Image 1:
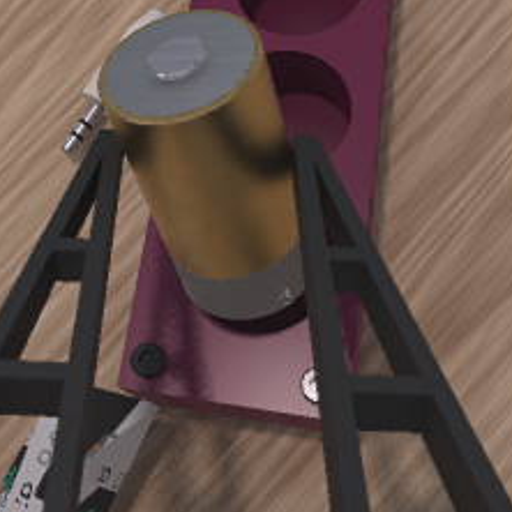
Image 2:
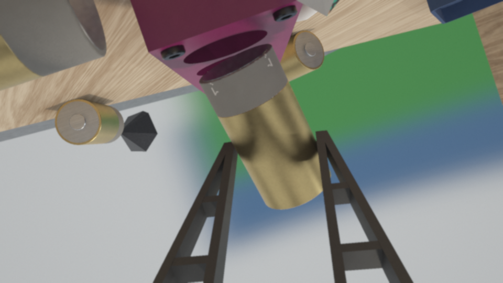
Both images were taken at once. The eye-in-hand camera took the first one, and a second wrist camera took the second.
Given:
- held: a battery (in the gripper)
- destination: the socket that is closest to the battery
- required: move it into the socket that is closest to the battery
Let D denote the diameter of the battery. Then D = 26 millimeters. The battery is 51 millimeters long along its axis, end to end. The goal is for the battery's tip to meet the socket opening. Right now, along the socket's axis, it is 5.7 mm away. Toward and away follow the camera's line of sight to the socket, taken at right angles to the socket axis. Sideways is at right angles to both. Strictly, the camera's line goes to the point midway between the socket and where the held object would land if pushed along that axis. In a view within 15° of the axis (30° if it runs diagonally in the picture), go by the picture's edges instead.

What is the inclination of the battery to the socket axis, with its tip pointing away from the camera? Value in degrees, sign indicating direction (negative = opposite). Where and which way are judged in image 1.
-21

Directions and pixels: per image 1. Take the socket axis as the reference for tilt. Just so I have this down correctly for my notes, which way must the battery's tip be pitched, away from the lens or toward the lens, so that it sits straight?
Away

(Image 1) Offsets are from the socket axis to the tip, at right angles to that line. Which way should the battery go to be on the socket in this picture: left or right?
right

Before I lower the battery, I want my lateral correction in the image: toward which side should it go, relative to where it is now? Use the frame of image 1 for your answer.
The right.

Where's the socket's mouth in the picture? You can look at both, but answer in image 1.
(260, 260)

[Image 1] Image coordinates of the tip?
(248, 262)

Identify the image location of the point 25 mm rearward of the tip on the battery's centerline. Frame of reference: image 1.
(217, 172)

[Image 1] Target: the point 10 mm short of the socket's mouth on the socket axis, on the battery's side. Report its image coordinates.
(253, 244)

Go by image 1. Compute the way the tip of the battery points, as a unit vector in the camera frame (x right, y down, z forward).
[0.28, 0.69, 0.66]

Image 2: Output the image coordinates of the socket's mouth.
(225, 47)

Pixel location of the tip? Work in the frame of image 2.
(234, 62)

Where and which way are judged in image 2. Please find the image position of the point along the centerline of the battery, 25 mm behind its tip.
(267, 128)

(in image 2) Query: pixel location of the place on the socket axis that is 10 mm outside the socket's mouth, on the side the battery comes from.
(235, 77)

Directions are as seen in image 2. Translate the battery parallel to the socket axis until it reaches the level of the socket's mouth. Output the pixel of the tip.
(228, 45)

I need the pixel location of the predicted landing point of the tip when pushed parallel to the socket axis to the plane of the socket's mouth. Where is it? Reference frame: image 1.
(252, 270)

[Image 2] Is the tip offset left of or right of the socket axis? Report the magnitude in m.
0.0011 m right

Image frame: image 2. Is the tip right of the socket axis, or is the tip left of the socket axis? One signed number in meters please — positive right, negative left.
+0.0011
